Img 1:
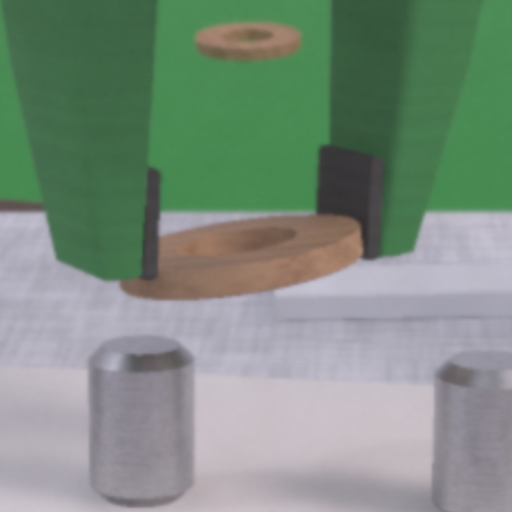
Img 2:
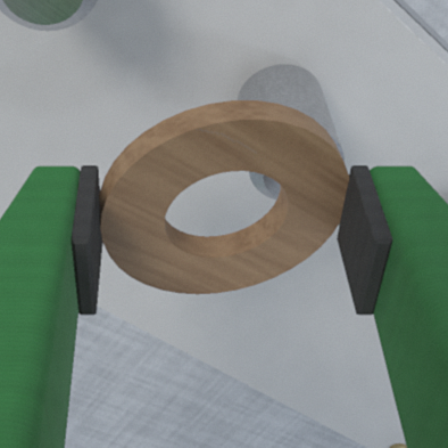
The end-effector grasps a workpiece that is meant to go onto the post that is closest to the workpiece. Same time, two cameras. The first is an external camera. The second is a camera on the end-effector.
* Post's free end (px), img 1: (141, 344)
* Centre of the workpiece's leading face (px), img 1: (241, 269)
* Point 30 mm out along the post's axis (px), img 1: (139, 130)
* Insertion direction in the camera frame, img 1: [0.00, 0.98, 0.19]
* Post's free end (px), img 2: (298, 174)
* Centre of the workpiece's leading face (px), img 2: (220, 195)
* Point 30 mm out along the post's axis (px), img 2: (339, 330)
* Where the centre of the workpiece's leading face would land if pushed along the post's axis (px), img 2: (214, 150)
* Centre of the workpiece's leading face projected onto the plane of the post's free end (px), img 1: (241, 340)

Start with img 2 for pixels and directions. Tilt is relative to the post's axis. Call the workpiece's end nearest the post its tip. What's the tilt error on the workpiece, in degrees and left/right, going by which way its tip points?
5.8° left

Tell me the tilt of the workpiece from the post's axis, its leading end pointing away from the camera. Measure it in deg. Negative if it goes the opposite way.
-6.0

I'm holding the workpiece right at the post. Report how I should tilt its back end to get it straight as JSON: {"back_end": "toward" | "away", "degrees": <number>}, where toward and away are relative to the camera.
{"back_end": "toward", "degrees": 6.0}

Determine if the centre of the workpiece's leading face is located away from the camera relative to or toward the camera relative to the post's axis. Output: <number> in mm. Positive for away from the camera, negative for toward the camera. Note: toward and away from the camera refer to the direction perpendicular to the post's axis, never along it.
-8.0

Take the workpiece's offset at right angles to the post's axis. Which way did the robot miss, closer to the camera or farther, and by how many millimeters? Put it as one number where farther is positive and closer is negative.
-8.0 mm

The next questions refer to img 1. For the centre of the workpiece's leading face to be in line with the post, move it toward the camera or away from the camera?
Toward

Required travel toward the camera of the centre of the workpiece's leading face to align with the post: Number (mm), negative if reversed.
2.1
